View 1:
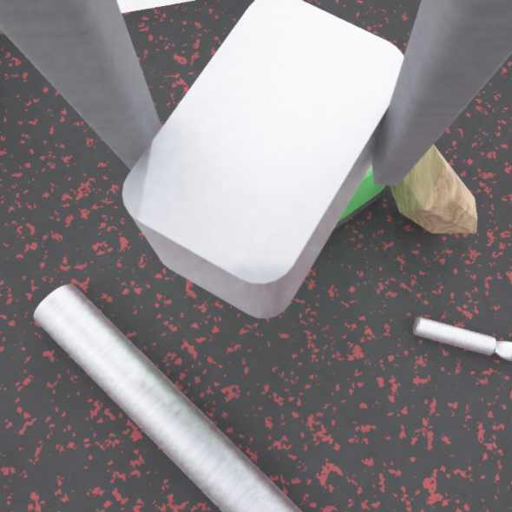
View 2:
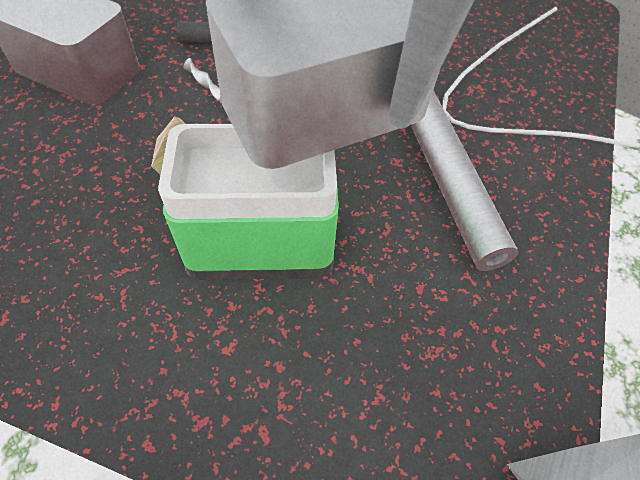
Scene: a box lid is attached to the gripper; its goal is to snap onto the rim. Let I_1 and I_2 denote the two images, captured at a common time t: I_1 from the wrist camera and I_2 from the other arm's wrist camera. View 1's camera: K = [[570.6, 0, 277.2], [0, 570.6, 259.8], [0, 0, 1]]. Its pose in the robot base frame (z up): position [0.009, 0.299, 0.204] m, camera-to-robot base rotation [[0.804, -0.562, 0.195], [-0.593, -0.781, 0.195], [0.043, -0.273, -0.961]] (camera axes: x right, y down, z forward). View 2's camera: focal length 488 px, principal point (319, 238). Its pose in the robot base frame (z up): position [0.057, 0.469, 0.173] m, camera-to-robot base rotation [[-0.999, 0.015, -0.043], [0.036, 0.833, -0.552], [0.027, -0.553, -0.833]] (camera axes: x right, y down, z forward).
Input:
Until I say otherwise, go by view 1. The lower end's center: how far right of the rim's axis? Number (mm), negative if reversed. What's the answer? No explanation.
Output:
-9.0

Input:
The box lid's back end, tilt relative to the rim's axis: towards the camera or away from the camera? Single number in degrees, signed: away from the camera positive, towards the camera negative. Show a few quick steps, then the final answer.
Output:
Lower end at (271, 193)
30 mm back along its center line: (269, 137)
If it were straight, that would be at (275, 140)
The difference has a component of 1.6 px away from the camera
At about 4.2 px/mm, that's 1.6 / 4.2 = 0.4 mm
Its back end leans asin(0.4 / 30) = 1° that way, so its lower end points towards the camera
Answer: +1

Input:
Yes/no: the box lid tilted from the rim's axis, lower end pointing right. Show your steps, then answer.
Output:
Lower end at (271, 193)
30 mm back along its center line: (269, 137)
If it were straight, that would be at (275, 140)
The difference has a component of 6.3 px left
At about 4.65 px/mm, that's 6.3 / 4.65 = 1.4 mm
Its back end leans asin(1.4 / 30) = 3° that way, so its lower end points right
Answer: yes

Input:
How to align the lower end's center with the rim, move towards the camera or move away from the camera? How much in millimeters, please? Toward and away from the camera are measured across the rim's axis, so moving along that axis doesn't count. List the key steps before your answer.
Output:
View 1: lower end at (271, 193), rim at (313, 133)
View 2: lower end at (324, 104), rim at (249, 158)
Let g be the gap along the axis, d the offset away from view 1's camera, and s the offset to the right in view 1
s ≈ -9.0 mm
In view 1 it looks -17.5 mm out along the axis: 0.48 g + 0.87 d + 0.05 s = -17.5
In view 2 it looks 14.9 mm out along the axis: 0.68 g - 0.44 d + 0.58 s = 14.9
Solving: g = 12.5 mm, d = -26.5 mm
Answer: 26.5 mm away

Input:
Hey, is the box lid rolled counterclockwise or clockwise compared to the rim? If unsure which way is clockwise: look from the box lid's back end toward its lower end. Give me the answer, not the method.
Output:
counterclockwise

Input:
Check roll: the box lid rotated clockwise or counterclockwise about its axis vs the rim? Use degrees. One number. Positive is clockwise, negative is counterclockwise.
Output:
-23

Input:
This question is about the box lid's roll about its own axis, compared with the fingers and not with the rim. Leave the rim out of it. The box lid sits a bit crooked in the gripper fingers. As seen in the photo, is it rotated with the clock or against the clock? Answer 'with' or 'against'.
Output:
with

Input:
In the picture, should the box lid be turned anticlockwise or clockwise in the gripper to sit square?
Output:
anticlockwise
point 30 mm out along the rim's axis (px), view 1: (325, 74)
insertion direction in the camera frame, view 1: [-0.04, 0.27, 0.96]
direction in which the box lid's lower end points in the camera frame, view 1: [0.00, 0.29, 0.96]
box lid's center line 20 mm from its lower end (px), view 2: (328, 53)
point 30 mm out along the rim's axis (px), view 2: (240, 85)
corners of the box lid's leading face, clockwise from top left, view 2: (215, 91), (378, 46), (434, 117), (258, 175)
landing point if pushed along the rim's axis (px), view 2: (323, 132)
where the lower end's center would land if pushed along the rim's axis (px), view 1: (269, 210)

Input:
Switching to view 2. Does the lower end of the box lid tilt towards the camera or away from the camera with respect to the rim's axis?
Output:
away

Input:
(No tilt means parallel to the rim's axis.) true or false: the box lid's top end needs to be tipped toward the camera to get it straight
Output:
false
